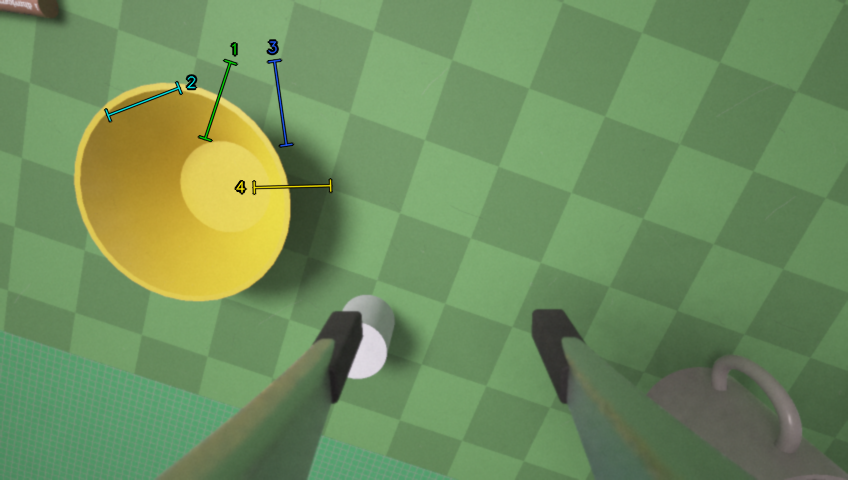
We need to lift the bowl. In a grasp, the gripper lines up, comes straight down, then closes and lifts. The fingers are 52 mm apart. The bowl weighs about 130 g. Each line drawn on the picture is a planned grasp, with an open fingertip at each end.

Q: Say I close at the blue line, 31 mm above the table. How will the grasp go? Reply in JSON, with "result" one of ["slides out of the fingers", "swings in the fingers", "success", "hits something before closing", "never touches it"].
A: {"result": "hits something before closing"}
